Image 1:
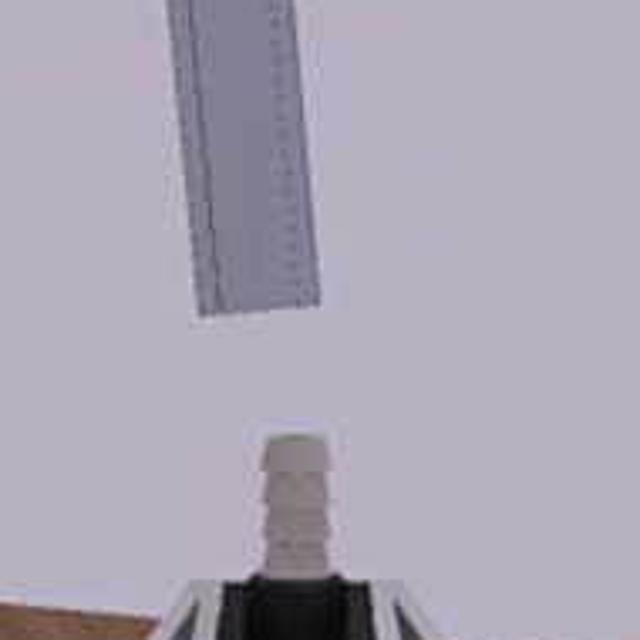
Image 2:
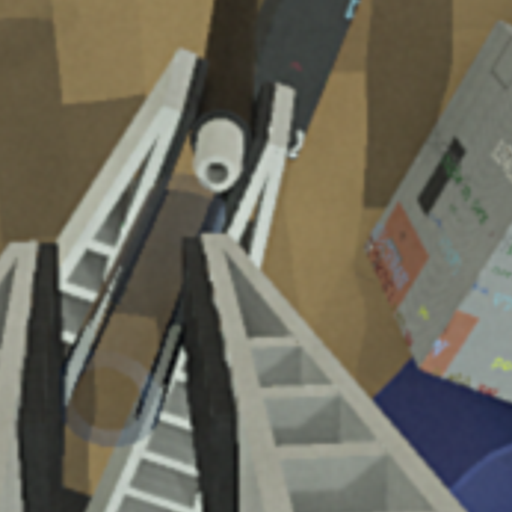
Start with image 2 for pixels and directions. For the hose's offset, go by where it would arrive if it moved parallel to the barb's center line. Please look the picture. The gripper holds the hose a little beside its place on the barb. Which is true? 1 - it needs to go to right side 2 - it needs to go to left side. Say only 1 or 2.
1

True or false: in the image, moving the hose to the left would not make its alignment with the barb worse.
False

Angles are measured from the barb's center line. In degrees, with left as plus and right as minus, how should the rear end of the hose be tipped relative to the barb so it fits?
-5°

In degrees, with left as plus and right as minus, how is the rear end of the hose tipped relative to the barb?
+5°

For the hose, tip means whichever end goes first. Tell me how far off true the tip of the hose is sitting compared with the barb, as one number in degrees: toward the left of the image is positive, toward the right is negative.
-5°

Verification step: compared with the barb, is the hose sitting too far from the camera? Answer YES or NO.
YES

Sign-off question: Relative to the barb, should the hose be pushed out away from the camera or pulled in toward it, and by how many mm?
In toward the camera, 1 mm
